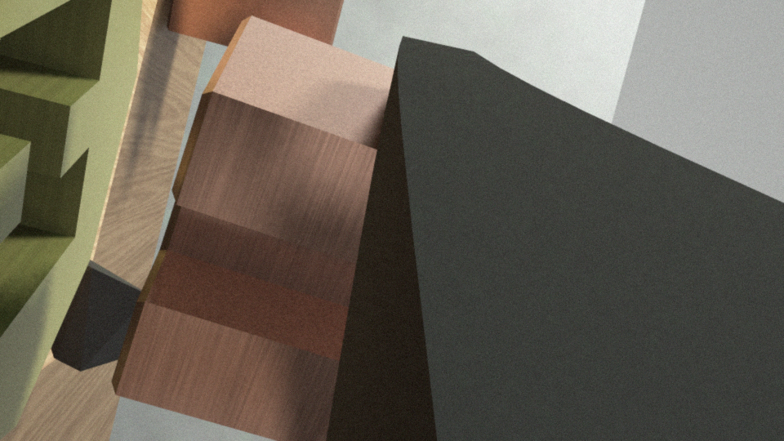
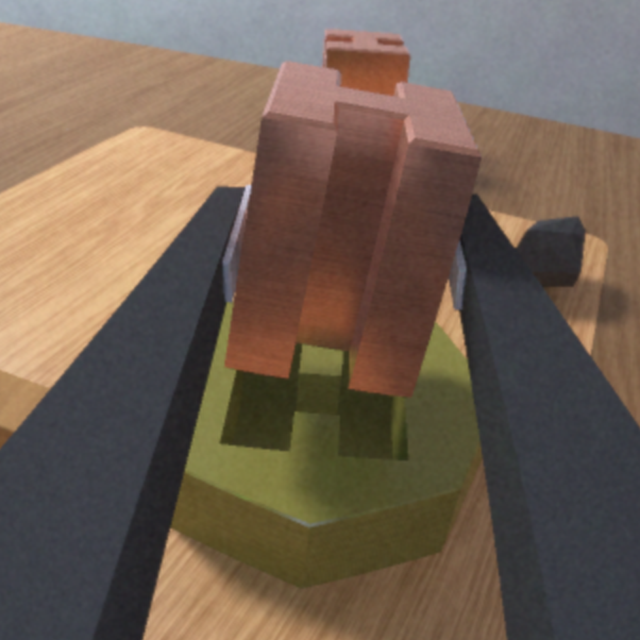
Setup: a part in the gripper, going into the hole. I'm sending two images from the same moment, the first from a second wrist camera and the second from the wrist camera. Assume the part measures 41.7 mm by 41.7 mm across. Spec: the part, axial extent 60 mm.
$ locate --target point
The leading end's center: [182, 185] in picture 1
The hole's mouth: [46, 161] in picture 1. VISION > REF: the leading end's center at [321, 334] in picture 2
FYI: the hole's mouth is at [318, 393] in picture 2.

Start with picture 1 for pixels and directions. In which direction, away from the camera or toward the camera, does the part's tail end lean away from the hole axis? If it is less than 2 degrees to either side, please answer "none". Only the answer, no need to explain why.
away
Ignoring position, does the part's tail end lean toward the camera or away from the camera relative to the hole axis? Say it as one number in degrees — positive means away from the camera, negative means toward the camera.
4
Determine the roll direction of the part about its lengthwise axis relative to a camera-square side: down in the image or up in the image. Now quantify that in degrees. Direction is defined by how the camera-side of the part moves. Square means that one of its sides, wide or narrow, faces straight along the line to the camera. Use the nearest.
down, 24 degrees
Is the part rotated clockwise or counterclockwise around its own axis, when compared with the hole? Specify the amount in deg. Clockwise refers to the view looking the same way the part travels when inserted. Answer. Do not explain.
0 degrees
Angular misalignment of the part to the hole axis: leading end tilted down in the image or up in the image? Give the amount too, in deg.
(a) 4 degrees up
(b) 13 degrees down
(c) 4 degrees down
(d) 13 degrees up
a
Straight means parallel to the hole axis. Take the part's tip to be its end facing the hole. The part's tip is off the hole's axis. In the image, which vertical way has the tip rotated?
Up
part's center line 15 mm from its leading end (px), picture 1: [286, 219]
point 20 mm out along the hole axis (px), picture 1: [194, 198]
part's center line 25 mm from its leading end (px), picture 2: [341, 245]
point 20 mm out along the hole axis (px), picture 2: [325, 330]
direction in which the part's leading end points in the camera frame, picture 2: [-0.16, 0.93, 0.34]
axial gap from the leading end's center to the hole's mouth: 17.9 mm
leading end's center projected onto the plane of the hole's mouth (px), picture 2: [316, 389]
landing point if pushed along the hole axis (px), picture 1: [51, 152]
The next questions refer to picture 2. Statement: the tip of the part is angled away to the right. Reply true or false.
false
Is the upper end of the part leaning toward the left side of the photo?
No
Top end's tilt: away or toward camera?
away
